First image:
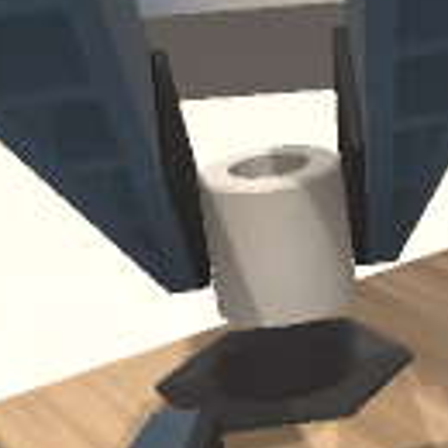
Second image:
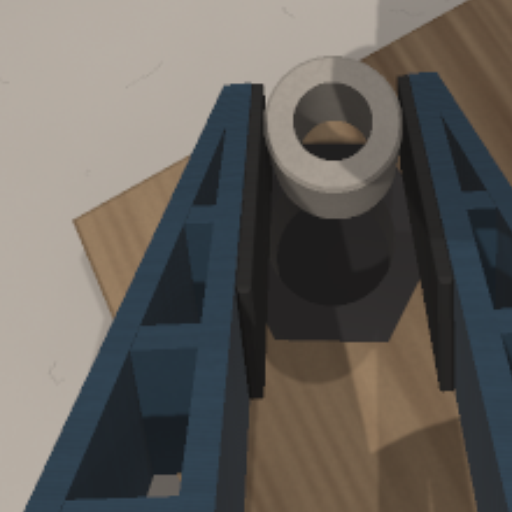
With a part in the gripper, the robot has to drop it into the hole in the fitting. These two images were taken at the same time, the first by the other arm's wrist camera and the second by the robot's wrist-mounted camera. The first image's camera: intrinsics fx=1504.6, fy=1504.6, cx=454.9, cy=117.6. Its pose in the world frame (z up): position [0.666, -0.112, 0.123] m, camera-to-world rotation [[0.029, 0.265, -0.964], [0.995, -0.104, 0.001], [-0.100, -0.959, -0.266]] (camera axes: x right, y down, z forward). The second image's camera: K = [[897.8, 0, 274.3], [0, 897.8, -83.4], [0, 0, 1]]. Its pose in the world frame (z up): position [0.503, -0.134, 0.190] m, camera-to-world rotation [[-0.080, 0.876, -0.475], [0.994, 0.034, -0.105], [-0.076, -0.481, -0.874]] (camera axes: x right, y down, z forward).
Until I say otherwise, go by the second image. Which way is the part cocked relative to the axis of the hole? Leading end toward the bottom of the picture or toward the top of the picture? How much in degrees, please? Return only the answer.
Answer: 0.0°
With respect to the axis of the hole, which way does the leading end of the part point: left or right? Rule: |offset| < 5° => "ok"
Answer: ok
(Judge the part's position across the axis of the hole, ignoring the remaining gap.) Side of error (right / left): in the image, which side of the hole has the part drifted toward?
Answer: Right
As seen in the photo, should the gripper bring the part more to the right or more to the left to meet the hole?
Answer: It should bring it more to the left.
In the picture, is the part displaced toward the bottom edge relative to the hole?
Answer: No
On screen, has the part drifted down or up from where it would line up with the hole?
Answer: Up
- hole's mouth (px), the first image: x=284, y=367
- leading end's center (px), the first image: x=287, y=298
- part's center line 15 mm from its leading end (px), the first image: x=273, y=198
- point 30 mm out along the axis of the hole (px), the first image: x=254, y=156
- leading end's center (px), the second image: x=335, y=155
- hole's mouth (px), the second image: x=330, y=236
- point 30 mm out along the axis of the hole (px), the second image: x=325, y=197
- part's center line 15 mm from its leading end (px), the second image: x=333, y=129
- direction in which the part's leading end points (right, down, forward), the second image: [0.08, 0.48, 0.87]
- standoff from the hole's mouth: 5 mm
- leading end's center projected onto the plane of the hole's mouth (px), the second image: x=335, y=163
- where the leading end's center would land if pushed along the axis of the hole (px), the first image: x=292, y=332
